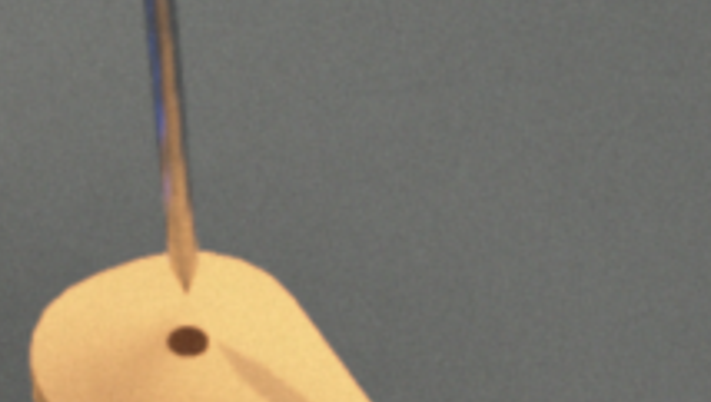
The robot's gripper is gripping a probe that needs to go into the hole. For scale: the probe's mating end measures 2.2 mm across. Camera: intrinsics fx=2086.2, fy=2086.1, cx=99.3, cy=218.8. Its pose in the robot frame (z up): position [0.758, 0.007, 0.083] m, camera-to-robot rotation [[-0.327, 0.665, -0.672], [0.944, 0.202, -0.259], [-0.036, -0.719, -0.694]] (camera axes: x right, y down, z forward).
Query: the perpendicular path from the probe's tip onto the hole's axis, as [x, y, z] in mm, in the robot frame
[2.1, 0.8, 0.0]

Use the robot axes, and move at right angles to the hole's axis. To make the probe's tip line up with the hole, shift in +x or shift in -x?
+x

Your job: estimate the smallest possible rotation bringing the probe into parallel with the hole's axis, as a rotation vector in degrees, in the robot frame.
[-3, -2, 0]

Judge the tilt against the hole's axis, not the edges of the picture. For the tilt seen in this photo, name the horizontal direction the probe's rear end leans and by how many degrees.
Left, 3°

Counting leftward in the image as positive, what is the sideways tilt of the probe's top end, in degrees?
3°

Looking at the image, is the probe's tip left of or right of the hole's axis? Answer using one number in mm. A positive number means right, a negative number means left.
0

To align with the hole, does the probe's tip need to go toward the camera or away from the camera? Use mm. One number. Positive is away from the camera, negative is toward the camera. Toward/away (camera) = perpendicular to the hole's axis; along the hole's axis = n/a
-2

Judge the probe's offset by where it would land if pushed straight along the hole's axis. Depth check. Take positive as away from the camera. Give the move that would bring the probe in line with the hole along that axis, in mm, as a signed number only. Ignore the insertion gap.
-2

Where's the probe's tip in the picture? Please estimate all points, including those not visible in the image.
(186, 293)

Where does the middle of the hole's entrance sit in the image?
(188, 341)

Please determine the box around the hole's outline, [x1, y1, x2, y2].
[166, 325, 209, 357]

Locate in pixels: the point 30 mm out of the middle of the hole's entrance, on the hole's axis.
(185, 22)

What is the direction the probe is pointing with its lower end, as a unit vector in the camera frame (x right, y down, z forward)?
[0.09, 0.71, 0.70]

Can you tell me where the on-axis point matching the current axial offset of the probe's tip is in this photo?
(188, 315)

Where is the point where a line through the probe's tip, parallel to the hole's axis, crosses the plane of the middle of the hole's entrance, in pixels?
(186, 319)

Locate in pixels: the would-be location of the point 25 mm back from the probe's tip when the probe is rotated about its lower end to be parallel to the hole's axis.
(183, 27)

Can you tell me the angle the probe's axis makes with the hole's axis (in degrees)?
3°
